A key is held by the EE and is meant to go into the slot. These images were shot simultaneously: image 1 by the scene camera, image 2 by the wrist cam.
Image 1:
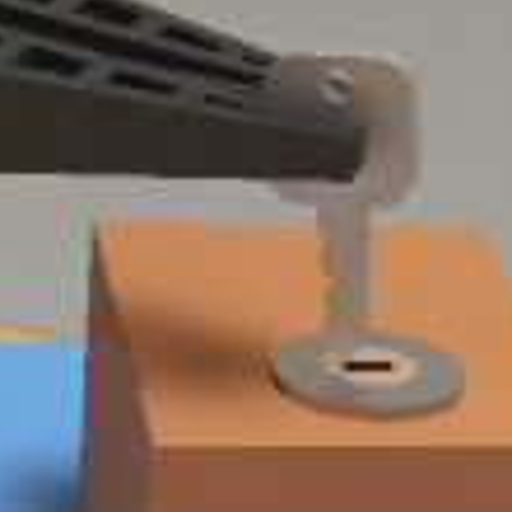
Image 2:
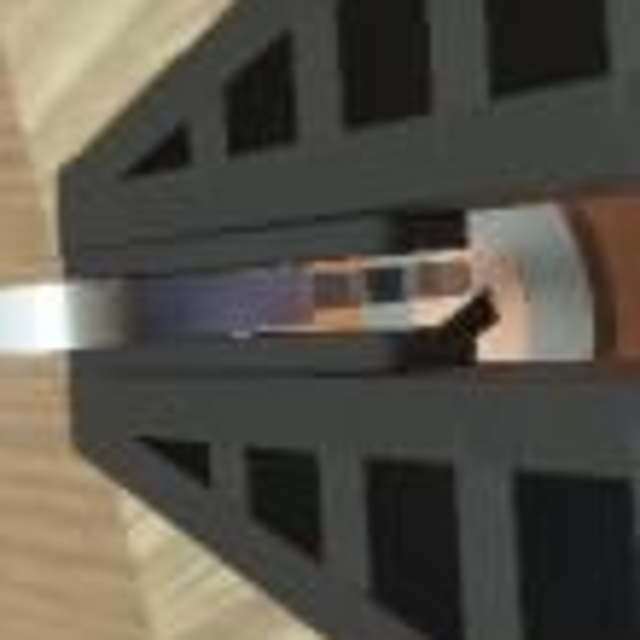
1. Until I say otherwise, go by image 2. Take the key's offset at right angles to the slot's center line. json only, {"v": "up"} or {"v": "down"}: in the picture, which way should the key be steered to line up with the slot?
{"v": "down"}
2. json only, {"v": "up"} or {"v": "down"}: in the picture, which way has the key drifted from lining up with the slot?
{"v": "up"}
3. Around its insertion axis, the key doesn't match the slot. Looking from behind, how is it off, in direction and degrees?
Clockwise by 25°
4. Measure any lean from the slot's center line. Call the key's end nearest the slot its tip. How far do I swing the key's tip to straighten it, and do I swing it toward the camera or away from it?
6°, toward the camera
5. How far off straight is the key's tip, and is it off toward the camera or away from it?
6°, away from the camera
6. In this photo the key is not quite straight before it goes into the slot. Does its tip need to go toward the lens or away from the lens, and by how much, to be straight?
Toward the lens, 6°
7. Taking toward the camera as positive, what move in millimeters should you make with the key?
-2.2 mm
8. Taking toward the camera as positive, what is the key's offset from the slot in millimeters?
2.2 mm
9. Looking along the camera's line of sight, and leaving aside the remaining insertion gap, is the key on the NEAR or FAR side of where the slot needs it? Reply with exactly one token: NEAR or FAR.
NEAR
